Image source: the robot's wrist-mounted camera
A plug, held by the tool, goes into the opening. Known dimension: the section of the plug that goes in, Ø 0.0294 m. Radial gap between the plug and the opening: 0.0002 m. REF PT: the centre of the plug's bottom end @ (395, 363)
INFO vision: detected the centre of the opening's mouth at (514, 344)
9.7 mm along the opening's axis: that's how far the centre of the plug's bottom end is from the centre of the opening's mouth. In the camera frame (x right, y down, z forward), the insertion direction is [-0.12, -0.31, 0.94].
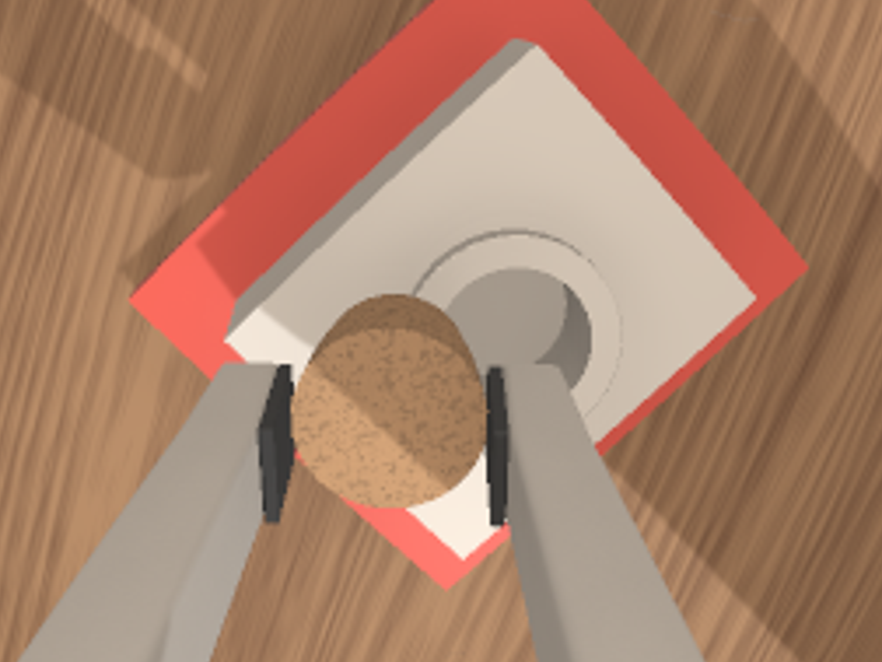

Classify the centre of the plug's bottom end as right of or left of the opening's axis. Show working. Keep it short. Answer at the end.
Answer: Leading end at (395, 363), opening at (514, 344)
Gap along the axis ≈ 9.7 mm
Pushed straight in, it lands at (392, 346)
Its miss has a component of 116.6 px left
Scale that way ≈ 5.37 px/mm
Offset = 116.6 / 5.37 = 21.7 mm
Answer: Left

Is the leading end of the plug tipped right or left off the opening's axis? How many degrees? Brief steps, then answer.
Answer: Leading end at (395, 363)
20 mm back along its center line: (390, 409)
If it were straight, that would be at (402, 403)
The difference has a component of 13.1 px left
At about 6.21 px/mm, that's 13.1 / 6.21 = 2.1 mm
Its rear end leans asin(2.1 / 20) = 6° that way, so its leading end points right
Answer: Right, 6°

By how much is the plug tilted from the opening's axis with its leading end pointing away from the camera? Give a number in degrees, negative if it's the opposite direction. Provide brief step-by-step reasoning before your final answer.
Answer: Leading end at (395, 363)
20 mm back along its center line: (390, 409)
If it were straight, that would be at (402, 403)
The difference has a component of 1.8 px away from the camera
At about 5.82 px/mm, that's 1.8 / 5.82 = 0.3 mm
Its rear end leans asin(0.3 / 20) = 1° that way, so its leading end points towards the camera
Answer: -1

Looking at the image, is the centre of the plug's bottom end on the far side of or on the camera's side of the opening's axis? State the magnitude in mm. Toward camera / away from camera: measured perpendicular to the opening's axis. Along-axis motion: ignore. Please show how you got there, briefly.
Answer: Leading end at (395, 363), opening at (514, 344)
Gap along the axis ≈ 9.7 mm
Pushed straight in, it lands at (392, 346)
Its miss has a component of 37.7 px towards the camera
Scale that way ≈ 5.08 px/mm
Offset = 37.7 / 5.08 = 7.4 mm
Answer: Camera's side, 7.4 mm

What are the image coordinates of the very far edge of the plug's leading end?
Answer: (418, 426)

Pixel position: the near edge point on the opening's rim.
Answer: (491, 272)

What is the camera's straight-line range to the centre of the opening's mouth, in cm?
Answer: 21.1 cm

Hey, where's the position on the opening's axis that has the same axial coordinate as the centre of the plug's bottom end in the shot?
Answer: (523, 361)
